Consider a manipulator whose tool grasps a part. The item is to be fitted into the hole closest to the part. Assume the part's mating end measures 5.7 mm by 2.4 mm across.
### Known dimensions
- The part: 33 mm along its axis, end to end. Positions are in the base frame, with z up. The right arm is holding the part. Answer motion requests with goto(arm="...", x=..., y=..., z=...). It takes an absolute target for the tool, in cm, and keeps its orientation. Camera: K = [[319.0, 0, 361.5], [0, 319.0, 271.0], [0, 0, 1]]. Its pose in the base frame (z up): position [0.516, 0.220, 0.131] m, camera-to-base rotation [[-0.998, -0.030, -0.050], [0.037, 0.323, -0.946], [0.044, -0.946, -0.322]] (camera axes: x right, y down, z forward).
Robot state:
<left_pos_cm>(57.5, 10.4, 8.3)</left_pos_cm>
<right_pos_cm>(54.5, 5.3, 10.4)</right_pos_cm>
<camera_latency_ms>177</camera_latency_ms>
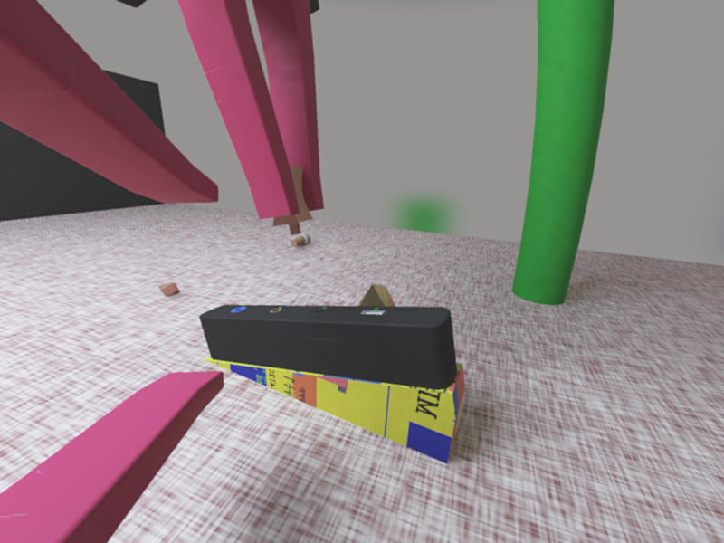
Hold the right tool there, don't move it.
goto(arm="right", x=54.5, y=5.3, z=10.4)
